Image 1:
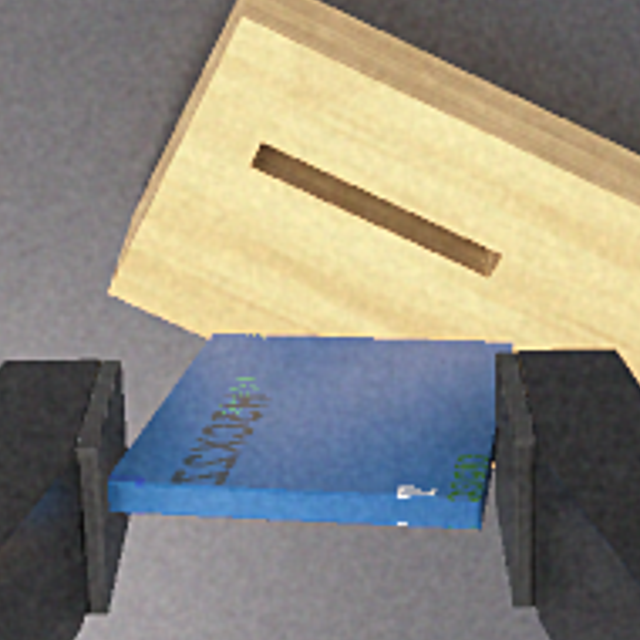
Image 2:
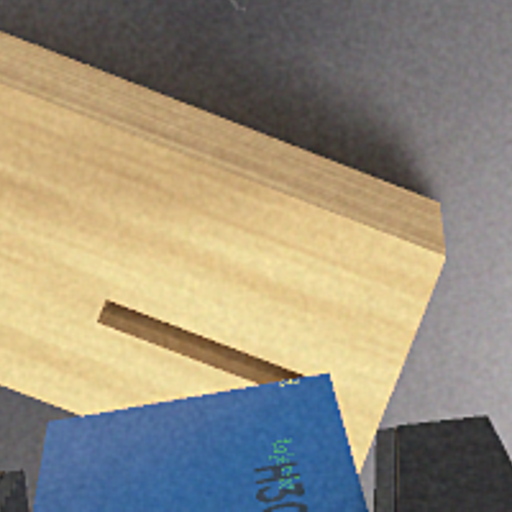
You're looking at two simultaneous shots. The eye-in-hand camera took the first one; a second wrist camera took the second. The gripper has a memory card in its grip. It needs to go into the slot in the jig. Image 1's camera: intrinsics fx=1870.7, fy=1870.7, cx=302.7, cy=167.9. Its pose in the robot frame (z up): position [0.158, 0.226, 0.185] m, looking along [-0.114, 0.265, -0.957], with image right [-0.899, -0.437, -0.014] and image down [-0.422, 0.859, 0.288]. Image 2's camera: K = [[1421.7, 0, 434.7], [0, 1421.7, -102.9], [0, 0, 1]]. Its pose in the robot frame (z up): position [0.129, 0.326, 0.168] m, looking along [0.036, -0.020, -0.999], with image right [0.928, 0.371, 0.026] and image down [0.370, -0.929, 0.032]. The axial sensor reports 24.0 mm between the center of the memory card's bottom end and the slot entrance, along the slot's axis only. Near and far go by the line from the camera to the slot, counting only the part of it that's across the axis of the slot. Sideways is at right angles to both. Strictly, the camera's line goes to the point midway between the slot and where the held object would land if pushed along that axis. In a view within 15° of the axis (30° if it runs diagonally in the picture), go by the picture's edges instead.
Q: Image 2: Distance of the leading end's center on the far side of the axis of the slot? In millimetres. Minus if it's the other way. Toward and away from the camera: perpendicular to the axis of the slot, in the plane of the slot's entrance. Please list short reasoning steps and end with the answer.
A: Image 2: leading end at (192, 407), slot at (212, 353)
Image 1: leading end at (362, 349), slot at (376, 210)
Let g be the gap along the axis, d the offset away from image 2's camera, and s the offset to the right in image 2
s ≈ 0.0 mm
In image 2 it looks 4.7 mm out along the axis: 0.35 g + 0.94 d = 4.7
In image 1 it looks 10.9 mm out along the axis: 0.31 g - 0.83 d - 0.47 s = 10.9
Solving: g = 24.3 mm, d = -4.1 mm
Final answer: -4.1

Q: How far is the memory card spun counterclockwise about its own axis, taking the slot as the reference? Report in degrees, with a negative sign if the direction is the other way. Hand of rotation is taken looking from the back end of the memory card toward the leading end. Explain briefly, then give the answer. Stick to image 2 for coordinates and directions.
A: Across its leading end, its midline runs from (49, 432) to (330, 382)
Matched to the slot, that would run from (58, 366) to (321, 446)
So it's rolled about 28° counterclockwise
Final answer: 28

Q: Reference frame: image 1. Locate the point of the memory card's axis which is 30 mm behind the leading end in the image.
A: (295, 494)

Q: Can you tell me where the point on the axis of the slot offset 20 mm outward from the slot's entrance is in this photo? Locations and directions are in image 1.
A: (382, 287)

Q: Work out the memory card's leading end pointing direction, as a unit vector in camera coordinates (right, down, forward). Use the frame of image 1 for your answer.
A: [0.17, -0.22, 0.96]

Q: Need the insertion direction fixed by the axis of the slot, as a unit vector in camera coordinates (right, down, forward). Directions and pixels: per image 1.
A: [0.01, -0.29, 0.96]

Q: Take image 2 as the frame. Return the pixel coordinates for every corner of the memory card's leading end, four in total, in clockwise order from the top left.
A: (48, 420), (329, 371), (331, 394), (51, 444)

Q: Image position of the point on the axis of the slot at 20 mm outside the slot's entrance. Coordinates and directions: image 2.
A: (183, 432)

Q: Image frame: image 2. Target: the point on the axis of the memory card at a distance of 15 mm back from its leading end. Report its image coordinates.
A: (197, 494)

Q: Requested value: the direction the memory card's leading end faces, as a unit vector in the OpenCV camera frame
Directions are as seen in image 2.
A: [-0.19, -0.09, 0.98]

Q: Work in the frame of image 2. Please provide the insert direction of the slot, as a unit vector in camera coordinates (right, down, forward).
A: [-0.03, -0.03, 1.00]

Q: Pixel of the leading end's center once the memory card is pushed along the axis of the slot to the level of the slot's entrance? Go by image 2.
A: (226, 316)

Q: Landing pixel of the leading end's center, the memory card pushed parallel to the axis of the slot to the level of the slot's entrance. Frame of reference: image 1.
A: (357, 249)

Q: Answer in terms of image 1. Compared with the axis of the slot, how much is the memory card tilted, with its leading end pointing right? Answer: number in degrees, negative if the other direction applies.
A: 9

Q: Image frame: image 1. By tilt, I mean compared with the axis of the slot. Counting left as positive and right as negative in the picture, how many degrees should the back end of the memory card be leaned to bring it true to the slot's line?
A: -9°
